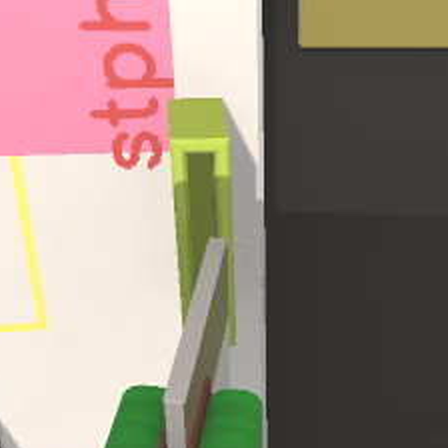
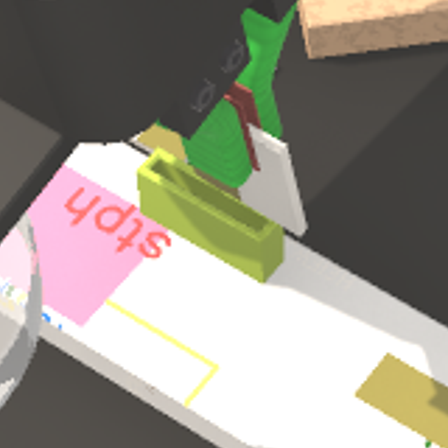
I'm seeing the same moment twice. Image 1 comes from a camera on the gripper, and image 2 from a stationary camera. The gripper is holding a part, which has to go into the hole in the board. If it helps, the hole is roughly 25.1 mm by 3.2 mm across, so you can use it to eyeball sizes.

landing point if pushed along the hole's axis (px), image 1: (219, 311)
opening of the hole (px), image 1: (205, 252)
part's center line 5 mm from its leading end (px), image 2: (247, 188)
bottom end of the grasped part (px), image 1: (220, 321)

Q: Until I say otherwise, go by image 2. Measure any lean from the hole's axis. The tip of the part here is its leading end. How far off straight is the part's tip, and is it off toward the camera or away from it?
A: 8.6°, away from the camera

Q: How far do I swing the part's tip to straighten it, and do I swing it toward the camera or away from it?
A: 8.6°, toward the camera

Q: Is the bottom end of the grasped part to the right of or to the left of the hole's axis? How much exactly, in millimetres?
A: 7.6 mm right
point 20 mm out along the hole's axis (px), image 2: (204, 125)

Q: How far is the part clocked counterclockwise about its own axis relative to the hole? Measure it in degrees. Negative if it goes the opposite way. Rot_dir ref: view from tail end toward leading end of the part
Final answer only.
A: -1.0
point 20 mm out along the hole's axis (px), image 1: (214, 342)

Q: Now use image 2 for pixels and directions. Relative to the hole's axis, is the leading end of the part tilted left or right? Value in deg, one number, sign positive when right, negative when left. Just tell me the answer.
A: 6.2

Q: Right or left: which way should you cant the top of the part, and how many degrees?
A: Right, 6.2 degrees

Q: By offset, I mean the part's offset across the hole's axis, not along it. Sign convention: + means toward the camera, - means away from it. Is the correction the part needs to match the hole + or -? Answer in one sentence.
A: The correction is -.
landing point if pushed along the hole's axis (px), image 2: (251, 209)
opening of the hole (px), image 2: (208, 192)
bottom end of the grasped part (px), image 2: (250, 201)
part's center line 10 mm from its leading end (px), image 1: (209, 368)
